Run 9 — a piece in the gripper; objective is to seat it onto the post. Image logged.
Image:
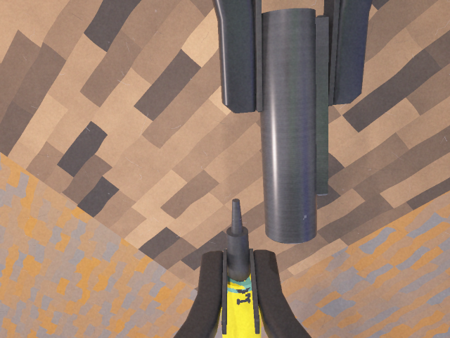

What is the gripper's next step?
Tilt the piece's tail end 7.4 degrees toward the camera, pivoting on its leading end. Move the piece 14.2 mm left and 18.5 mm away from the camera. Then push it straight on.
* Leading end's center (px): (290, 232)
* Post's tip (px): (235, 200)
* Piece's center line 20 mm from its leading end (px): (288, 150)
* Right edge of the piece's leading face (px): (316, 232)
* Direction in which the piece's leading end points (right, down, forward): [0.07, 0.97, 0.25]
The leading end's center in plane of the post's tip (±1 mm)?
Yes
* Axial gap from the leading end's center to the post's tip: 0.9 mm
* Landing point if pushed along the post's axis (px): (290, 236)
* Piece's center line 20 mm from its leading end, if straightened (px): (292, 153)
